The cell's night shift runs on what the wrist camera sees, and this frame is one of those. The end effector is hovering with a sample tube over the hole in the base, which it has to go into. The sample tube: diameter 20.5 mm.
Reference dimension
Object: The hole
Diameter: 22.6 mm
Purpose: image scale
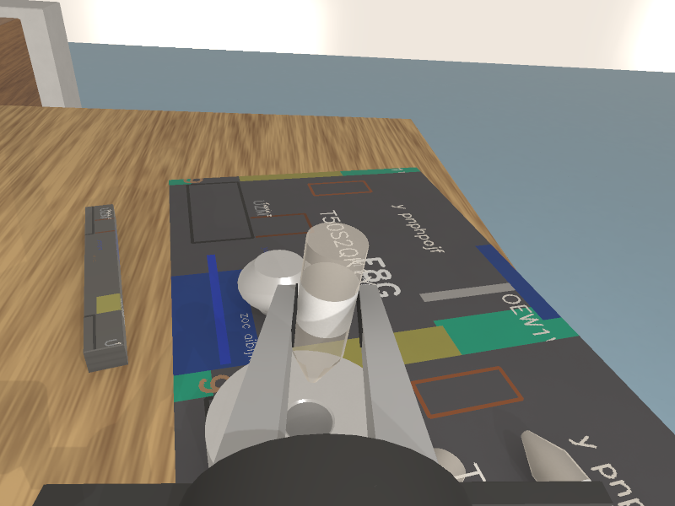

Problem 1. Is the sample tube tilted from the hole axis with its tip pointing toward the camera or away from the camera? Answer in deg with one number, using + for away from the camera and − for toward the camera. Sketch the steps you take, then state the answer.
If it were straight, the sample tube would be seen about 43° from end-on
It's seen about 39° from end-on
Its top leans 43 - 39 = 4° toward the camera, so its tip points away from the camera
Final answer: 4
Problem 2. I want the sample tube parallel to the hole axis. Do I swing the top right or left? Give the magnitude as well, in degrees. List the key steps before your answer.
Tip at [312, 377]
50 mm back along its center line: [329, 286]
If it were straight, that would be at [318, 279]
The difference has a component of 11.0 px right
At about 2.86 px/mm, that's 11.0 / 2.86 = 3.8 mm
Its top leans asin(3.8 / 50) = 4° that way, so its tip points left
Final answer: left, 4°
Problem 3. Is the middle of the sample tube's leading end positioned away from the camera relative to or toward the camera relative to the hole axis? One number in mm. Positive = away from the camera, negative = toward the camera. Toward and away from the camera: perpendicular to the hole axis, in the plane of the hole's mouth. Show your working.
Tip at [312, 377], hole at [308, 420]
Gap along the axis ≈ 35.9 mm
Pushed straight in, it lands at [308, 433]
Its miss has a component of 13.7 px toward the camera
Scale that way ≈ 1.84 px/mm
Offset = 13.7 / 1.84 = 7.4 mm
Final answer: -7.4
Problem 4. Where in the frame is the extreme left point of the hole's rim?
[283, 418]
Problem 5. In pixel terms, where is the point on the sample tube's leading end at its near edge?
[312, 382]
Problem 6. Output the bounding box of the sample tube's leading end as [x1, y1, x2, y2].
[306, 372, 318, 382]
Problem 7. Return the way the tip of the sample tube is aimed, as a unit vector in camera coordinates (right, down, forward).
[-0.15, 0.78, 0.61]
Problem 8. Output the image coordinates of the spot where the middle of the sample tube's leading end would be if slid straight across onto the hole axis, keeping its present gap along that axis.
[311, 364]
